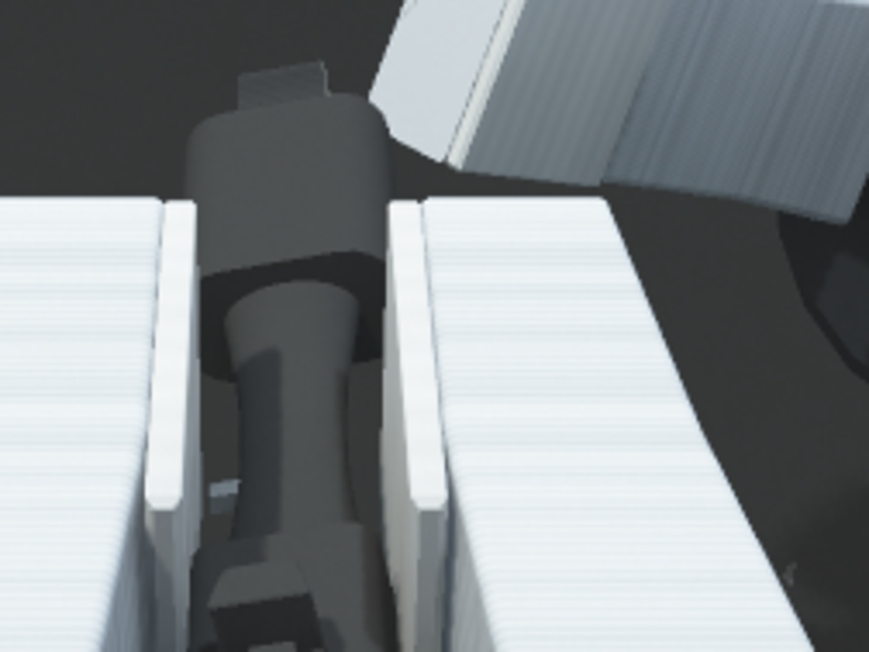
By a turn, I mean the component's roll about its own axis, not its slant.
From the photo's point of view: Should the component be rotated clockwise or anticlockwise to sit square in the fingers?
Clockwise
